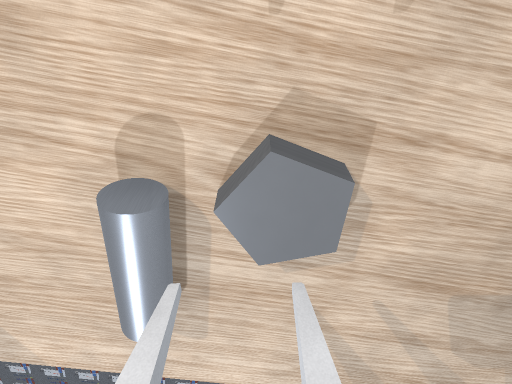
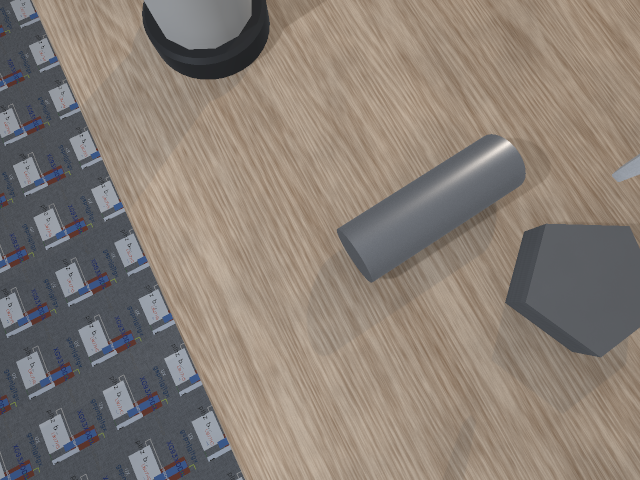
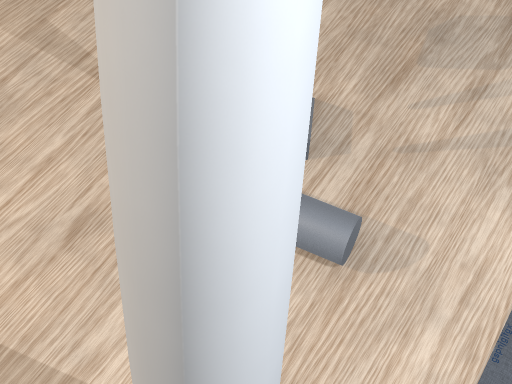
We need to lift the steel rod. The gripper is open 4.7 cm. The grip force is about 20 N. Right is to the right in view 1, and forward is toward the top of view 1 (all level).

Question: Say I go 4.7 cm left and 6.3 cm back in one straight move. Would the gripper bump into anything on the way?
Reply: No
